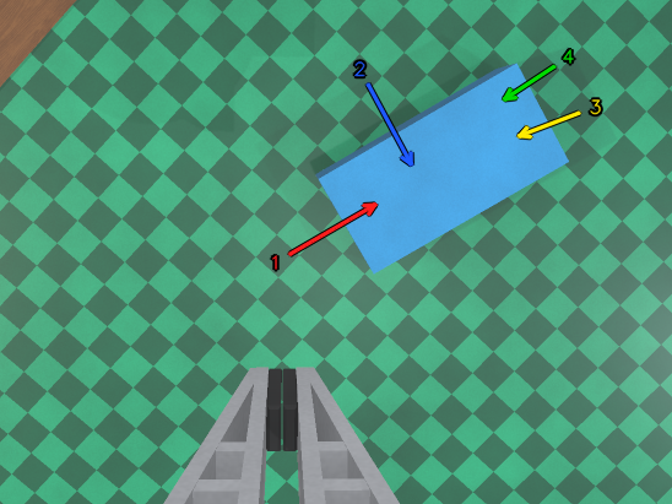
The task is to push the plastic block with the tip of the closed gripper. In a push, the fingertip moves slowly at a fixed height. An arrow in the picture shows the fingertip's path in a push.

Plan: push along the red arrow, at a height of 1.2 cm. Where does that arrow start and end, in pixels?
From [290, 254] to [374, 204]

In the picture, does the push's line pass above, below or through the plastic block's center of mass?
Through it

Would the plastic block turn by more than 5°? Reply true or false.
false
